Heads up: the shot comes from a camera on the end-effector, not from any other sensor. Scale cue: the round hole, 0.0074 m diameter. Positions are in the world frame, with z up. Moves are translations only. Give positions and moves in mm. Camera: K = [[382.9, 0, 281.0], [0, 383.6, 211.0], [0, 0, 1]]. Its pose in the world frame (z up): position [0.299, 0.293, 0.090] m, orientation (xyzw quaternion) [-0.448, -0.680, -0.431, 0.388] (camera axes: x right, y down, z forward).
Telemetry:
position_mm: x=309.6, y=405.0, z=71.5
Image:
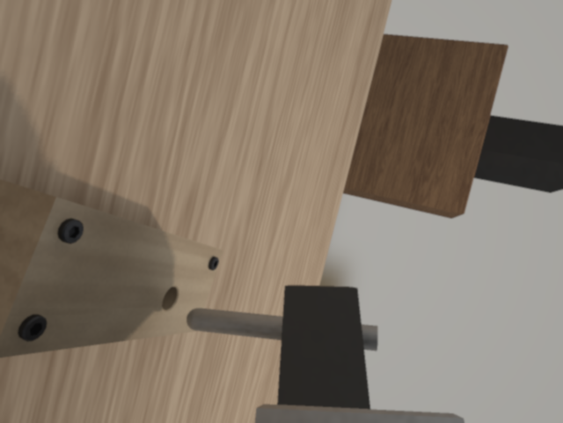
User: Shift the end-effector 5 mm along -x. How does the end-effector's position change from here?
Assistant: x=-5.0, y=0.0, z=0.0
